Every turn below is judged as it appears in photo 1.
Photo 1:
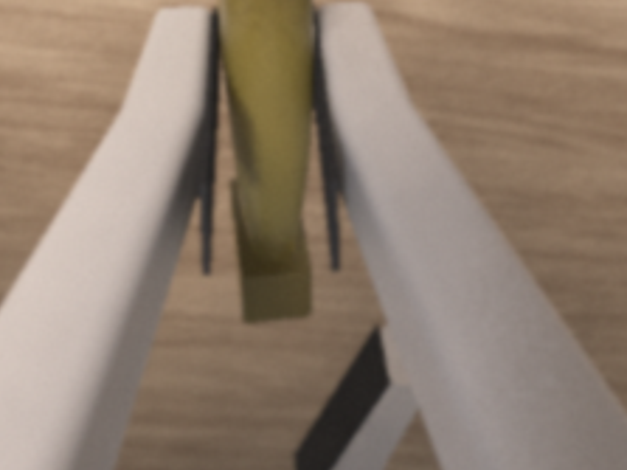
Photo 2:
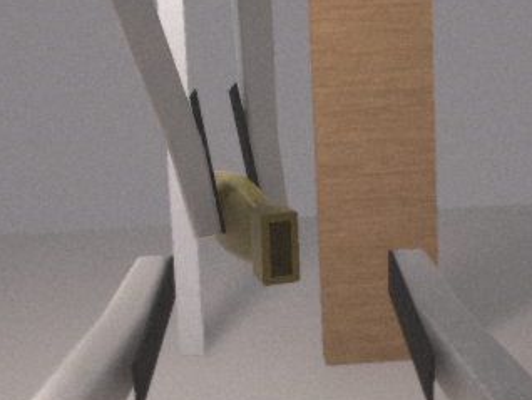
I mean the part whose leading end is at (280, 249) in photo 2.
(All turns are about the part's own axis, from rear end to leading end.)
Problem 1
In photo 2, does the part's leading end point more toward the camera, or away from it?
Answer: toward

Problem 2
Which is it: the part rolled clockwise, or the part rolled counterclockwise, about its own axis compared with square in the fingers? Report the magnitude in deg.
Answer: counterclockwise, 6°
